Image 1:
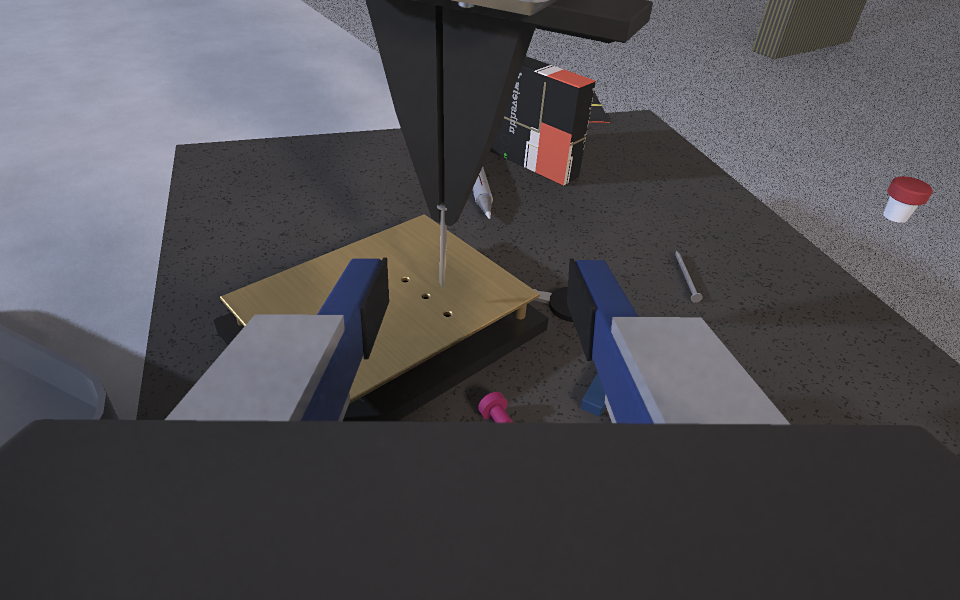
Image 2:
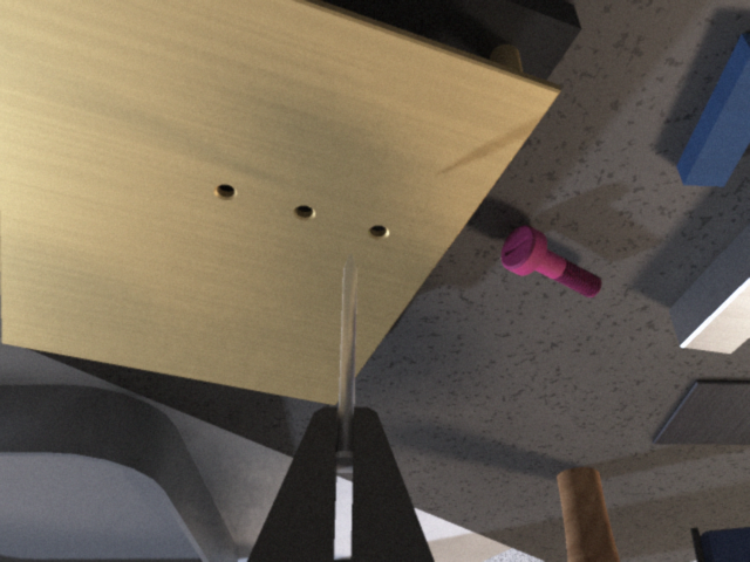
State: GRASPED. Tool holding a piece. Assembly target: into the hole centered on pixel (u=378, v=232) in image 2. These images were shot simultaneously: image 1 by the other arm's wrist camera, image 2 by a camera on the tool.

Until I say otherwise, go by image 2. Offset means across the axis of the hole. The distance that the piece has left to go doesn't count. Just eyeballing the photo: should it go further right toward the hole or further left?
It should go further right.
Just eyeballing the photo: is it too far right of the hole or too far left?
It's too far left.
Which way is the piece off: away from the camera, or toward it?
toward
